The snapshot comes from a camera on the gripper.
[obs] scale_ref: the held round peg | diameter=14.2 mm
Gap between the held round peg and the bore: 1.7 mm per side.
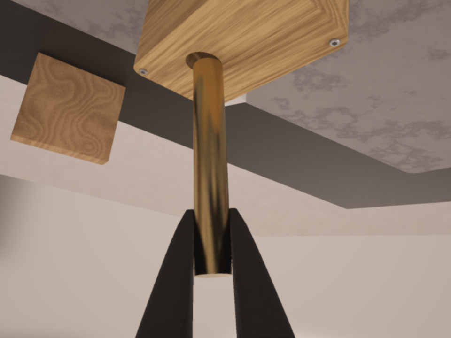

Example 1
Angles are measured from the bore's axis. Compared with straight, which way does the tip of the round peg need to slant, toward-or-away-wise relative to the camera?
Toward the camera
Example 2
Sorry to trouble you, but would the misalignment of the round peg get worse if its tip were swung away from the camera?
Yes
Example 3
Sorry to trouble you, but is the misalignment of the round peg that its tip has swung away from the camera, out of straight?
Yes
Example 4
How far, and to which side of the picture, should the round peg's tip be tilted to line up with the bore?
8° to the right
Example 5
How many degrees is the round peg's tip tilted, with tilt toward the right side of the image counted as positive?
-8°
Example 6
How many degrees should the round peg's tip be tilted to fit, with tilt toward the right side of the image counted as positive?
8°
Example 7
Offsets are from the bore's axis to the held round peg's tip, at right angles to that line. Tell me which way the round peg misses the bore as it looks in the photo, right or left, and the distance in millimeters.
Right, 2.4 millimeters
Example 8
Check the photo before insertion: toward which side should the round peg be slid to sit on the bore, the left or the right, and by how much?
The left, 2.4 mm
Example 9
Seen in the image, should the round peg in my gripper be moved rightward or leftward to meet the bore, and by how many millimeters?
Leftward, 2.4 mm
